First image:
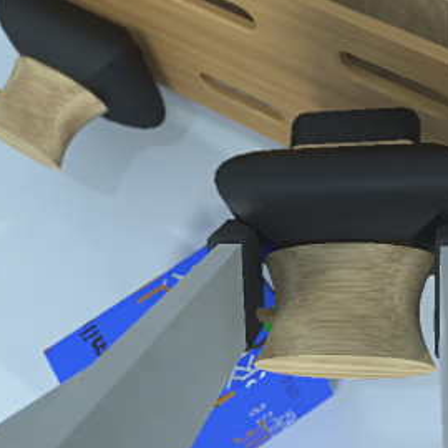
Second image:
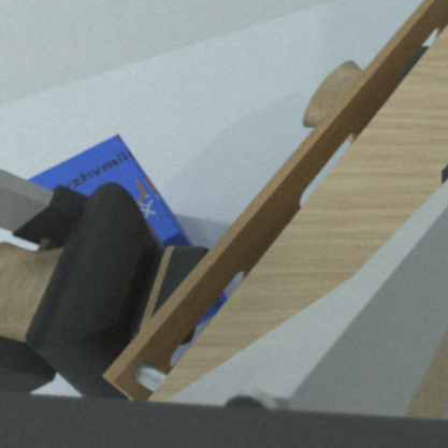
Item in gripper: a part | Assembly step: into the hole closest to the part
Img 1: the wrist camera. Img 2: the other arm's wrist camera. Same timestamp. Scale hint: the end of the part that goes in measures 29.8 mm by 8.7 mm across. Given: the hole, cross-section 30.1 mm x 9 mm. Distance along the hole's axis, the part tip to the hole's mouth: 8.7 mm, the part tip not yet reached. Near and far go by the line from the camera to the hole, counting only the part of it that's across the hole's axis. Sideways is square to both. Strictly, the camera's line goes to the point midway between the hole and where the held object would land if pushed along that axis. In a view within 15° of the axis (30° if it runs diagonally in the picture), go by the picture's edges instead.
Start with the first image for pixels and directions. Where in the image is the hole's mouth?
(394, 85)

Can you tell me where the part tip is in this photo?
(355, 119)

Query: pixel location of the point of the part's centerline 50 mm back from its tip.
(345, 326)

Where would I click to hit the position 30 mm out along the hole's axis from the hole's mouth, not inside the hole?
(324, 190)

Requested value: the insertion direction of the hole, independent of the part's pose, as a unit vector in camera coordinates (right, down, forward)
[0.53, -0.80, 0.29]

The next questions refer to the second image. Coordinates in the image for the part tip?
(198, 293)

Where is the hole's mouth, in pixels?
(202, 313)

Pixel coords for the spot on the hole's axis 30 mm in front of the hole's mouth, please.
(117, 269)

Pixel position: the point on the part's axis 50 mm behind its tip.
(15, 299)

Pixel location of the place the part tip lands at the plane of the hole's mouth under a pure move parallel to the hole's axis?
(223, 306)

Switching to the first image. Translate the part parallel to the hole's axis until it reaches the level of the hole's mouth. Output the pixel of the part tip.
(374, 91)

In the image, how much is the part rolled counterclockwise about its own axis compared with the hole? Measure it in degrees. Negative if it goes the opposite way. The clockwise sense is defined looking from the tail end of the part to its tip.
+4

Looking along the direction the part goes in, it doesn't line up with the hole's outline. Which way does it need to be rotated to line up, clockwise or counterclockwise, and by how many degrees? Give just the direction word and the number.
clockwise 4

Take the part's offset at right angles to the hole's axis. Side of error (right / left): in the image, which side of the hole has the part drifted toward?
Left

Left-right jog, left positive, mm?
-3.0 mm

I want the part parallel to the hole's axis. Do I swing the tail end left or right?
left

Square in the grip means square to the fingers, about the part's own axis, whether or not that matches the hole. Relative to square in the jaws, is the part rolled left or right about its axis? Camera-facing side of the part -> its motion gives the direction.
left

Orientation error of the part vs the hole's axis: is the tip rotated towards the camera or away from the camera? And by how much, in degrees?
away, 12 degrees

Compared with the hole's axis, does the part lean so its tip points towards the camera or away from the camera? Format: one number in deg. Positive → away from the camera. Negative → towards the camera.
+12

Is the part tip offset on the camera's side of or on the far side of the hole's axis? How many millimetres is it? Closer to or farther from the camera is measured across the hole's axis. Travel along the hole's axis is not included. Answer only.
far side, 7.4 mm

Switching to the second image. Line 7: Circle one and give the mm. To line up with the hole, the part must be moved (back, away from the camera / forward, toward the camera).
Forward, toward the camera, 6.9 mm
